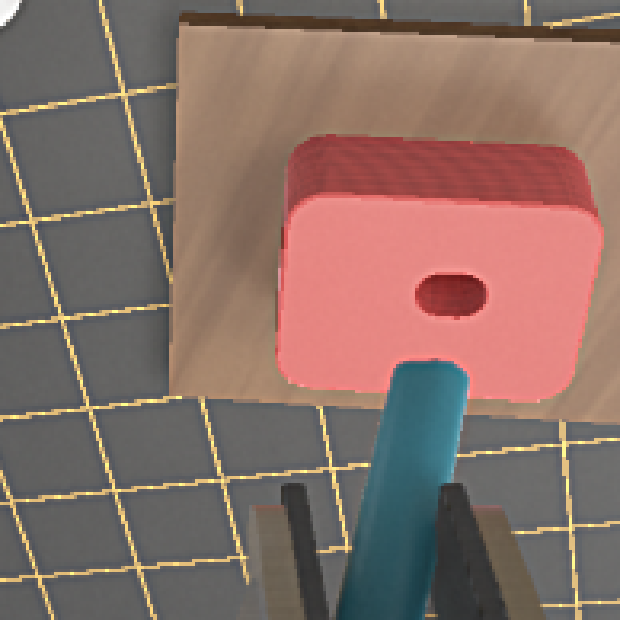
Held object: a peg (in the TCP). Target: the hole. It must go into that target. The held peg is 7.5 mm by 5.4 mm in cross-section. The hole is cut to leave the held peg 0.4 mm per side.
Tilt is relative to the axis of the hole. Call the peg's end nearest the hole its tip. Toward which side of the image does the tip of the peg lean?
Right

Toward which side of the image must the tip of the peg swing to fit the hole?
Left

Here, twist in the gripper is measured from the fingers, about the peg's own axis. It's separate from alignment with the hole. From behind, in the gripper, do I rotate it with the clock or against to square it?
with

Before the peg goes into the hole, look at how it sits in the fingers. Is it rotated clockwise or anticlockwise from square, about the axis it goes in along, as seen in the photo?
It's rotated anticlockwise from square.

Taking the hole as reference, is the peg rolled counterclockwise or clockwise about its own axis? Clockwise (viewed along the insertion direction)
Counterclockwise

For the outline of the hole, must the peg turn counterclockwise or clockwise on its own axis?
Clockwise

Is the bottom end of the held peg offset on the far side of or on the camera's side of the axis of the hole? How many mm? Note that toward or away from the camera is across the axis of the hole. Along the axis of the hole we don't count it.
Camera's side, 15 mm

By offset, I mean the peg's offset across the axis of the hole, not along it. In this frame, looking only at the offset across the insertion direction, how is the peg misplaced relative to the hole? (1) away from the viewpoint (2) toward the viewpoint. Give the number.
2

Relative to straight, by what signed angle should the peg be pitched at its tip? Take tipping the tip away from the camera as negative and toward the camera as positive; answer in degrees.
-9°

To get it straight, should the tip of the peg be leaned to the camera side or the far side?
Lean it 9° to the far side.

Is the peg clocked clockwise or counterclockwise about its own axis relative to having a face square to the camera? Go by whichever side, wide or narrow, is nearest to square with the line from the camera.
Counterclockwise
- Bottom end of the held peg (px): (431,375)
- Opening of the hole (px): (451,296)
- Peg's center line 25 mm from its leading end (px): (383,594)
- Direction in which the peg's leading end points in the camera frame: [0.29, -0.71, 0.64]
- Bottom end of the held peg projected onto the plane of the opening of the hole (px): (411,189)
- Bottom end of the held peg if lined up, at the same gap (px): (476,490)
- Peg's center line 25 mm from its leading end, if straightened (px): (450,566)
